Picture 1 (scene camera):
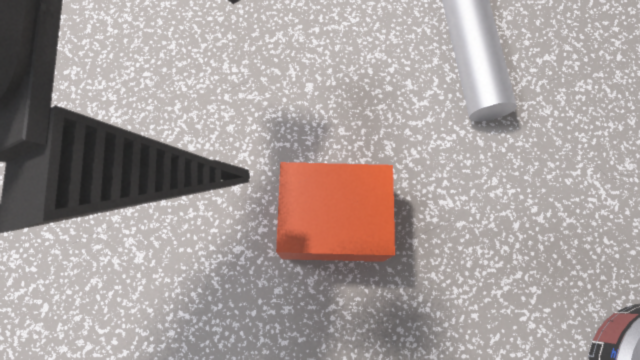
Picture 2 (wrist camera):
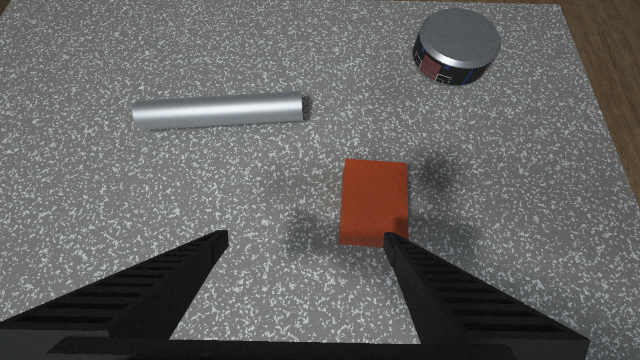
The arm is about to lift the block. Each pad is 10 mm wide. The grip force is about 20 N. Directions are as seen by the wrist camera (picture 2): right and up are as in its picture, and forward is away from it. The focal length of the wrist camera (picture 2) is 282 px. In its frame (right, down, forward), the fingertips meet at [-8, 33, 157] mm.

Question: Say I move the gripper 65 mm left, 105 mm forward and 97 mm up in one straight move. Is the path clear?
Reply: Yes

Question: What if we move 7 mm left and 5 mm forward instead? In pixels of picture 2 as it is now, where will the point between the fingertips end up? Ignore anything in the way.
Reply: [294, 237]

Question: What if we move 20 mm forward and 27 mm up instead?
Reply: [307, 188]
